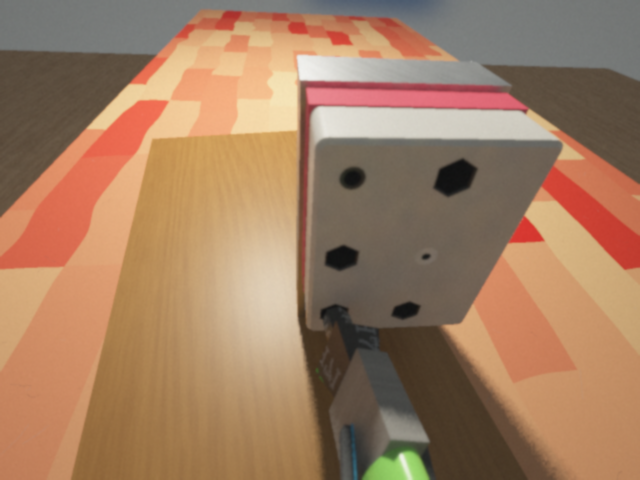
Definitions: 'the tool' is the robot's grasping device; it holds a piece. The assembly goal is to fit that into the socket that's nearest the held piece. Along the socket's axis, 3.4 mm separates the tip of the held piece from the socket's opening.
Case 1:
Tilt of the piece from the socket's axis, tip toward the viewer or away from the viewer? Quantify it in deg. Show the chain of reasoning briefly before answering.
If it were straight, the piece would be seen about 56° from end-on
It's seen about 39° from end-on
Its back end leans 56 - 39 = 17° toward the viewer, so its tip points away from the viewer
Final answer: away, 17 deg
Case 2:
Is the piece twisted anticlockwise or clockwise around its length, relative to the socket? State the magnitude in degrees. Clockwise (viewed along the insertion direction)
clockwise, 18 deg
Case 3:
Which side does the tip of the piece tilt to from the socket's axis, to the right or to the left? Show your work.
Tip at (335, 317)
50 mm back along its center line: (367, 413)
If it were straight, that would be at (352, 439)
The difference has a component of 17.1 px to the right
At about 3.02 px/mm, that's 17.1 / 3.02 = 5.7 mm
Its back end leans asin(5.7 / 50) = 7° that way, so its tip points to the left
Final answer: left
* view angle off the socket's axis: 55 deg
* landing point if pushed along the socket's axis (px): (334, 310)
